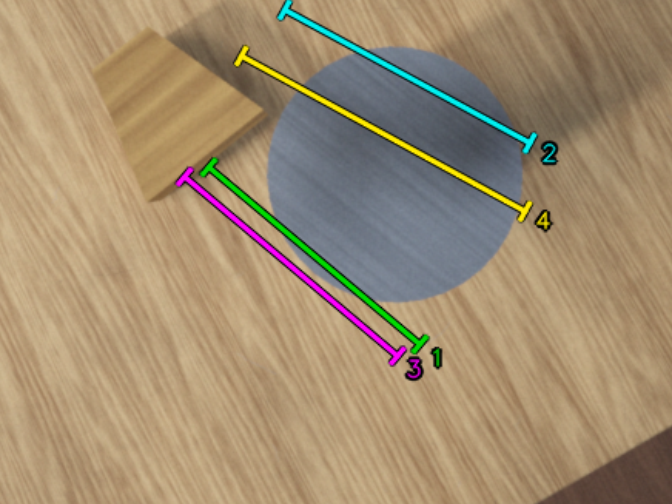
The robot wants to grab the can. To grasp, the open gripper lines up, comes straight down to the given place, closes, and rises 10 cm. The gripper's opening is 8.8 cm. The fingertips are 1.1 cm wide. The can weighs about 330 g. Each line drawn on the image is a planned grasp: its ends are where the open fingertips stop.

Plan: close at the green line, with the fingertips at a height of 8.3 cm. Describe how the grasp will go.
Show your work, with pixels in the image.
Open fingertips: [208, 167] and [419, 344]
Way in: clear.
The fingers overlap it by 3.9 cm from their tips.
They meet a corner or a slope.
That's too steep for friction to hold.
Answer: It slips out as the fingers close.
